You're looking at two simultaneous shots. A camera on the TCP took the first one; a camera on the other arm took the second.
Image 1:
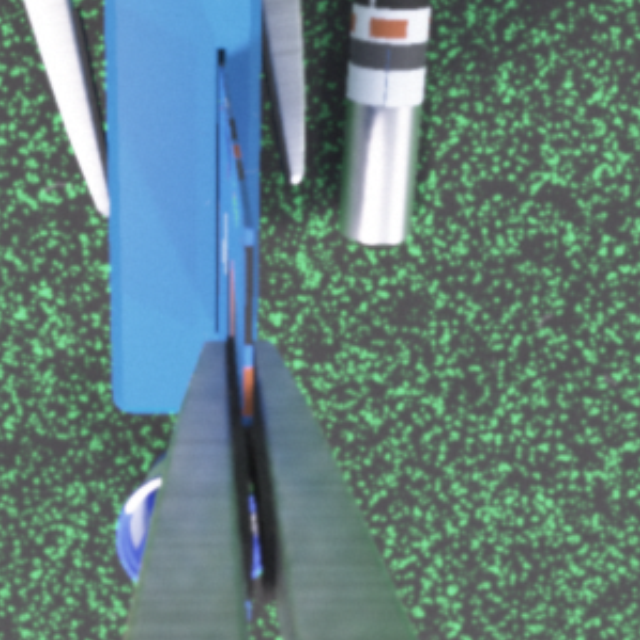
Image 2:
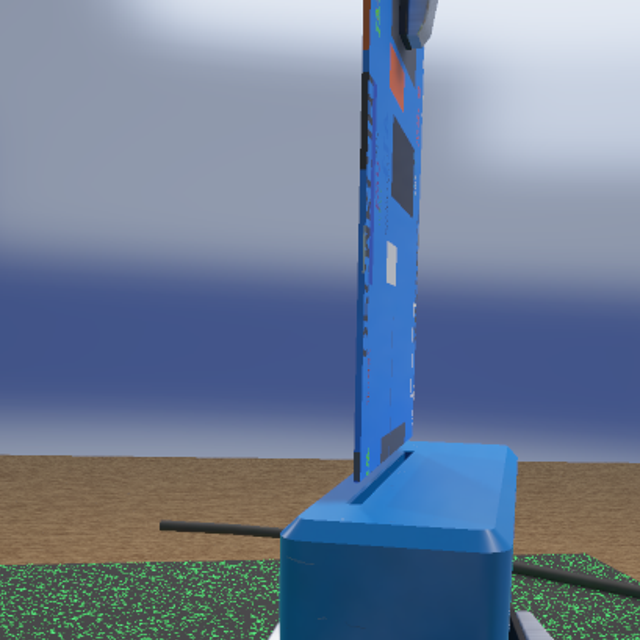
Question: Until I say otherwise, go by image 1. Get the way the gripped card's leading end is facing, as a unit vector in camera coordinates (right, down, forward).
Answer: [0.00, -0.26, 0.97]
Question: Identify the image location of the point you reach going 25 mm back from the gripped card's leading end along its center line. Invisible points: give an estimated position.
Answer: [226, 257]
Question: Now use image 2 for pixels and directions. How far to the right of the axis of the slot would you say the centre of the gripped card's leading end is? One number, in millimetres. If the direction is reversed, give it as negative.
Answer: 0.2
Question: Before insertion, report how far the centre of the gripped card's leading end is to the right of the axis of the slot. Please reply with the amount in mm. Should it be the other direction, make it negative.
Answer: 0.2
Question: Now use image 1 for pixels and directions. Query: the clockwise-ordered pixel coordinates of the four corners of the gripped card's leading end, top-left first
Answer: [219, 69], [224, 69], [223, 337], [218, 337]
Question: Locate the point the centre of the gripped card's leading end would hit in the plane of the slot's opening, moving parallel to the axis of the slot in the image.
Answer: [220, 203]
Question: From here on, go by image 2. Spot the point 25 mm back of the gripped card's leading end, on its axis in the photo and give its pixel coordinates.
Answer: [392, 299]
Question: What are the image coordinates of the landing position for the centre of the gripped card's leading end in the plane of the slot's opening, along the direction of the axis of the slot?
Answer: [388, 470]
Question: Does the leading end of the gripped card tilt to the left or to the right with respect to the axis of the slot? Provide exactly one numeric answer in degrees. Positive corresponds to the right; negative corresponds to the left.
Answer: 0
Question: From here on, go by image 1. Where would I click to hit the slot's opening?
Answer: [220, 195]
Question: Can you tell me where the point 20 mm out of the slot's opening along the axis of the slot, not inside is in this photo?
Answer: [224, 232]
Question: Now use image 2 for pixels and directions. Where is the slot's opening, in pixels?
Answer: [386, 472]
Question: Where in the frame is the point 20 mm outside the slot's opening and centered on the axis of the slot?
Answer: [389, 347]
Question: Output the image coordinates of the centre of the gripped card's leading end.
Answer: [388, 455]
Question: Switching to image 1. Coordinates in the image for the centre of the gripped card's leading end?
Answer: [221, 207]
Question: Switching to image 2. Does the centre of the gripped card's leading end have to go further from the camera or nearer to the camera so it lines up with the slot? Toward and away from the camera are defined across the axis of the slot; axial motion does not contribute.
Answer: nearer
